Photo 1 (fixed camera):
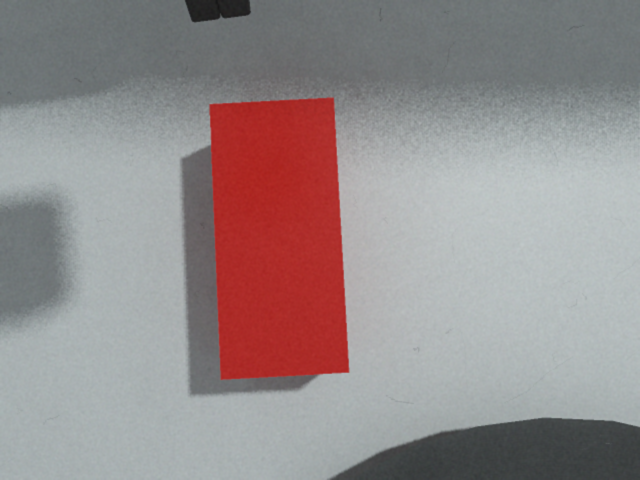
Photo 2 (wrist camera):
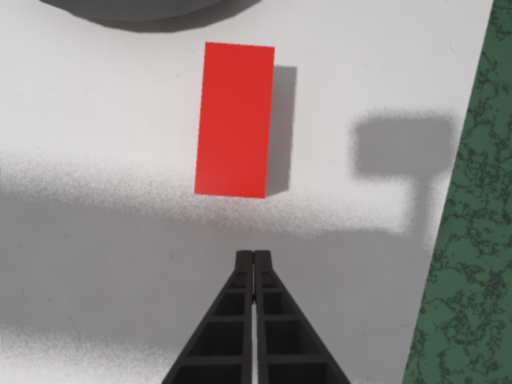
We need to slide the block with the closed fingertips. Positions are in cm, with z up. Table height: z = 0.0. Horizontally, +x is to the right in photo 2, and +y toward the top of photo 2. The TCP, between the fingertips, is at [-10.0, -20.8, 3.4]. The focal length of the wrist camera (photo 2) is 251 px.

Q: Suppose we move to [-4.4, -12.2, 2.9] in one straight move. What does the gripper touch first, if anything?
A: Nothing
